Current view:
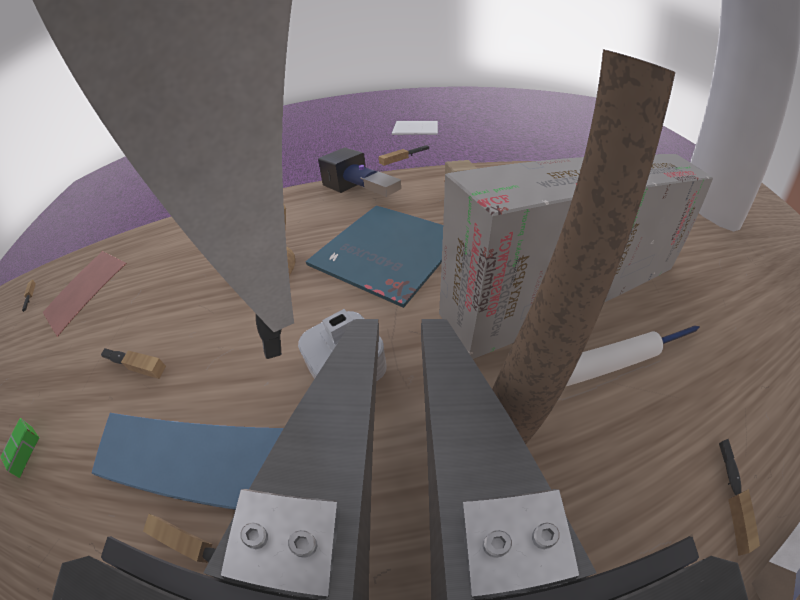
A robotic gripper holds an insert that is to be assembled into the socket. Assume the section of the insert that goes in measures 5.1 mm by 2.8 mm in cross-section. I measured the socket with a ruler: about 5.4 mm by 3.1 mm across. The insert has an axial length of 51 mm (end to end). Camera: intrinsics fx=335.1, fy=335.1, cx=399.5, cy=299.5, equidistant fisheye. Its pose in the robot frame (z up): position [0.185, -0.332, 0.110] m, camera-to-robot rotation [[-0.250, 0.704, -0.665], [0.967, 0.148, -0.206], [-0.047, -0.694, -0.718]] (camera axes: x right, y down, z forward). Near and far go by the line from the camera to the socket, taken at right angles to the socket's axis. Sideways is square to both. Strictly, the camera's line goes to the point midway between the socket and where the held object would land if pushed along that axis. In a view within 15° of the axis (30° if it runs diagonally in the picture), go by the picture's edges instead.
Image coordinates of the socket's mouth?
[337, 320]
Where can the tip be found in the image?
[272, 353]
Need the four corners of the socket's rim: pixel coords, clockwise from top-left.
[328, 320], [342, 313], [346, 319], [333, 326]
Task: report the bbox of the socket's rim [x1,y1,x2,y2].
[328, 313, 346, 326]
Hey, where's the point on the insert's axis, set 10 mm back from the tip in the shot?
[270, 333]
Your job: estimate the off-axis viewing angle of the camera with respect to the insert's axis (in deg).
34
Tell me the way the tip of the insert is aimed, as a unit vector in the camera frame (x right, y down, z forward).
[-0.23, 0.67, 0.70]
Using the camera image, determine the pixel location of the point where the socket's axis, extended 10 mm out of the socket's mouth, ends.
[332, 300]
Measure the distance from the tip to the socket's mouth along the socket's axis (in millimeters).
9.9
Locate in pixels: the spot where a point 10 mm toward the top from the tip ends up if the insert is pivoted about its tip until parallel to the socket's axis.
[261, 332]
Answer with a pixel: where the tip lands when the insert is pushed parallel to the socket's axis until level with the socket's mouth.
[283, 371]
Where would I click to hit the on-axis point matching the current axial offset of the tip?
[332, 300]
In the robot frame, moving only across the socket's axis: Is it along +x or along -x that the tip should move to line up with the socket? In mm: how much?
24.4 mm -x
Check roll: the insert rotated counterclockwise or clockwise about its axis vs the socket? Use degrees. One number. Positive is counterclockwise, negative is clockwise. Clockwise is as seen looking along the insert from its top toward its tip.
-6
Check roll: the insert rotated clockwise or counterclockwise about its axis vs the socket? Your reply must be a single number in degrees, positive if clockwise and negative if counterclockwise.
6
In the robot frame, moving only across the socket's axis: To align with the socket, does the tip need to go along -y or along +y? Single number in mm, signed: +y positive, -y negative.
9.6
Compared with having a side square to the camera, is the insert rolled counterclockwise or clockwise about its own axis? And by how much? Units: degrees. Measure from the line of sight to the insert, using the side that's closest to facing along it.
11 deg counterclockwise
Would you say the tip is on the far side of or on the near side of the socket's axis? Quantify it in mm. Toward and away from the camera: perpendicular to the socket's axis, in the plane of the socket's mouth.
11.7 mm to the near side
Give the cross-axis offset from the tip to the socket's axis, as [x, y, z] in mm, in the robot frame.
[-24.4, 9.6, 0.0]
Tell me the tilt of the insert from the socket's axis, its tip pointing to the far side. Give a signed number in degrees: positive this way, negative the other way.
8
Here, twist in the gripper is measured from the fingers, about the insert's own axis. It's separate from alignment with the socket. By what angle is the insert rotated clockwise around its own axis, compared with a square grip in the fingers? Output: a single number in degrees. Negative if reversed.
-1
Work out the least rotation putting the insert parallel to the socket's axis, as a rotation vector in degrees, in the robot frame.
[16, 4, 0]
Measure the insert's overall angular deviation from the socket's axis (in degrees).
16
